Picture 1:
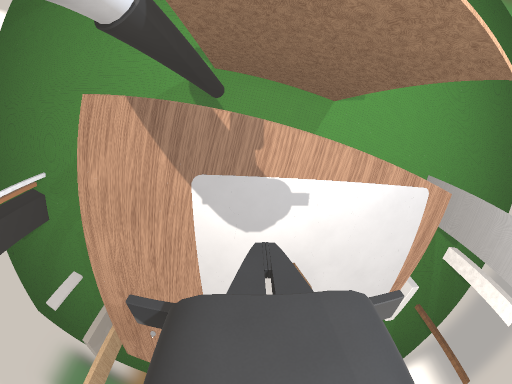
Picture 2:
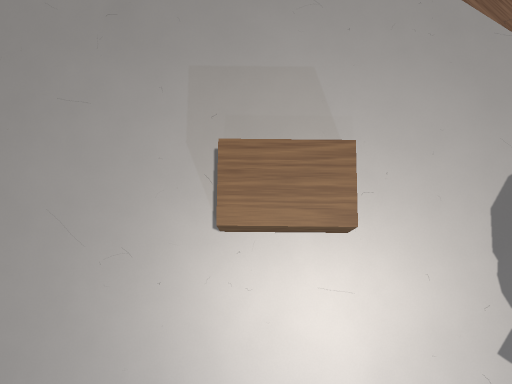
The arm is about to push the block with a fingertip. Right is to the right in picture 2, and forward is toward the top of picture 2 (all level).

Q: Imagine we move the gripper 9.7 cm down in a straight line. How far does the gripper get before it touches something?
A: All the way
